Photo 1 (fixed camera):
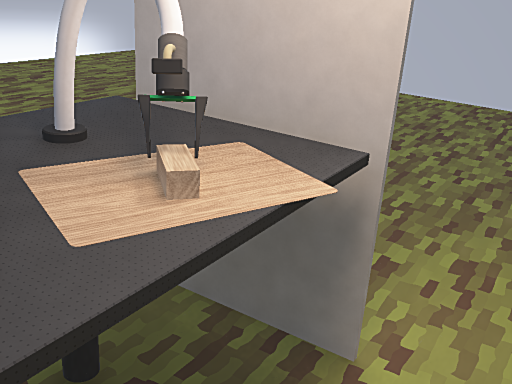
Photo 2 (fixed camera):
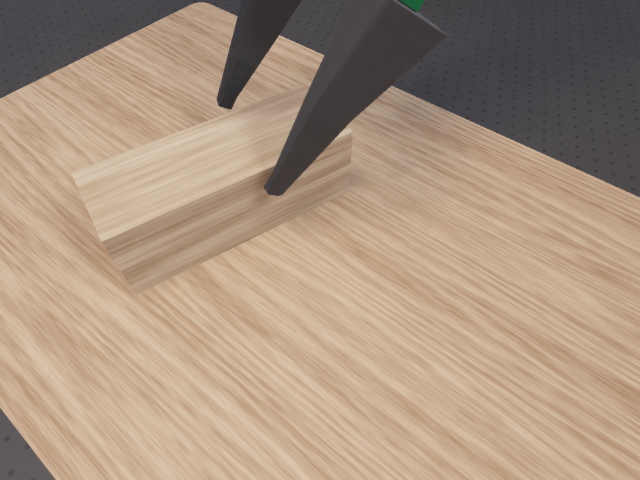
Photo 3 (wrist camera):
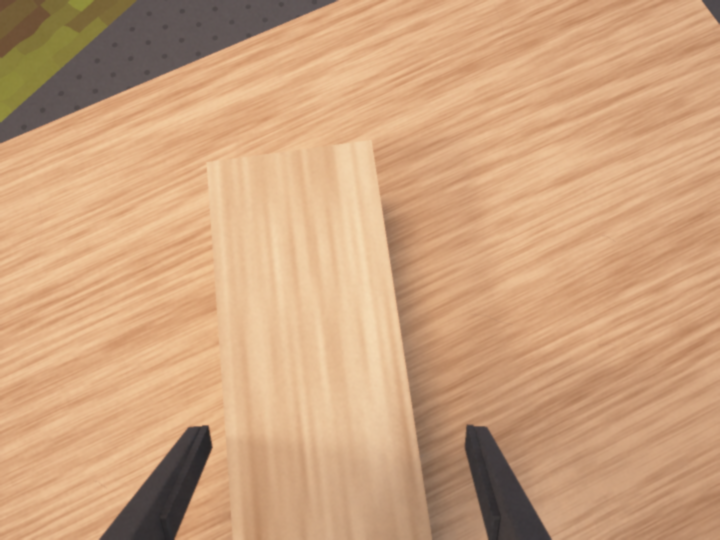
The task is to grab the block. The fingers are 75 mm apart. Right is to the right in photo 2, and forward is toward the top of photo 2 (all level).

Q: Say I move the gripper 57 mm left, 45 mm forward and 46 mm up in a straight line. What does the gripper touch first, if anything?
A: The block
